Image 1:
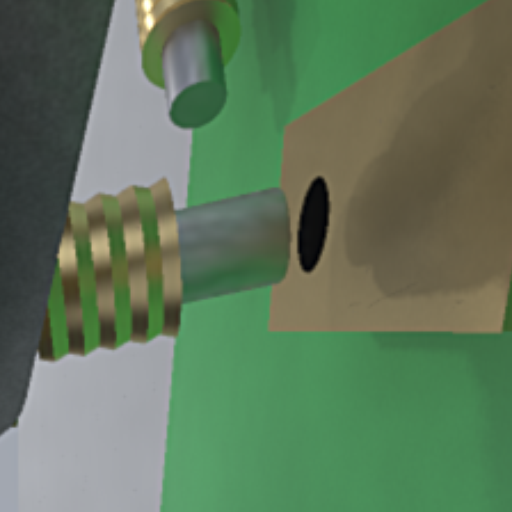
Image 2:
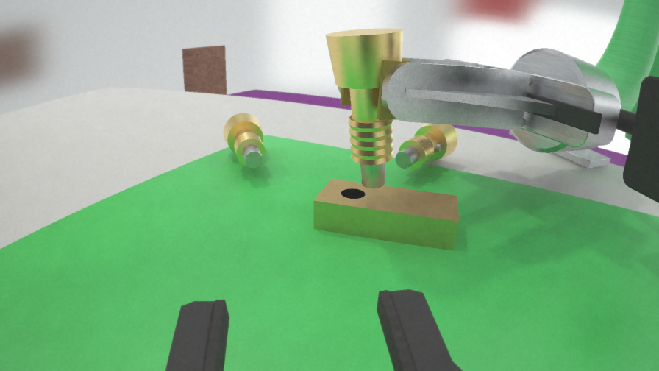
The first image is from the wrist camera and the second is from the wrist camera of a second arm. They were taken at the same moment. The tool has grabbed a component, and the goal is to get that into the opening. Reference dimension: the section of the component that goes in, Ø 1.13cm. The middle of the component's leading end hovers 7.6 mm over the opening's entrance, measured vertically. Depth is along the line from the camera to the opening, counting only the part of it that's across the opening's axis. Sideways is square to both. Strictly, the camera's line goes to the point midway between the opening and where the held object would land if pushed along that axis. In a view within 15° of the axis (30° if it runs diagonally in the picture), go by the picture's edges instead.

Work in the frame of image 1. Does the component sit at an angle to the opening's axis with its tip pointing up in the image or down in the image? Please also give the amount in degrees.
Up, 7 degrees
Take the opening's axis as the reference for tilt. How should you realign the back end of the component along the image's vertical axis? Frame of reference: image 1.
Tilt it up
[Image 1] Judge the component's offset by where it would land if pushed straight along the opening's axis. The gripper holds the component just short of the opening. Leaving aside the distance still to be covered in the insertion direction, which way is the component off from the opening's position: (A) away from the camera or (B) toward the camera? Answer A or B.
B
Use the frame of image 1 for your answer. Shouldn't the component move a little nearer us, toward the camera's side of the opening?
No
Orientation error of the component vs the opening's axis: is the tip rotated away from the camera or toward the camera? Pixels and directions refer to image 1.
Toward
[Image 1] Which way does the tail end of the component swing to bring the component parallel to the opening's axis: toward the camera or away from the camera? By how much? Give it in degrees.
Toward, 4 degrees
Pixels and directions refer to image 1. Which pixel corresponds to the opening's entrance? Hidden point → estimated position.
(312, 225)
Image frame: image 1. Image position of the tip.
(280, 235)
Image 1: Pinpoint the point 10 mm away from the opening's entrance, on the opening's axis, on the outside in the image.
(239, 231)
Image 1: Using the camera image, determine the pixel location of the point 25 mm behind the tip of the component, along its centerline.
(86, 278)
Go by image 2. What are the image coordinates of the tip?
(373, 182)
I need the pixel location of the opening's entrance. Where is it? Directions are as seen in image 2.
(353, 193)
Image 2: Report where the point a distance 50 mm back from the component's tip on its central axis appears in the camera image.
(367, 76)
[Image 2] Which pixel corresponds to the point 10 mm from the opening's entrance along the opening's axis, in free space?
(354, 174)
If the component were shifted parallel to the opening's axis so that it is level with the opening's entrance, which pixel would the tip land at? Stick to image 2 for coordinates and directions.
(372, 197)
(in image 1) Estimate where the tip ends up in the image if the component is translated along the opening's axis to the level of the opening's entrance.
(339, 230)
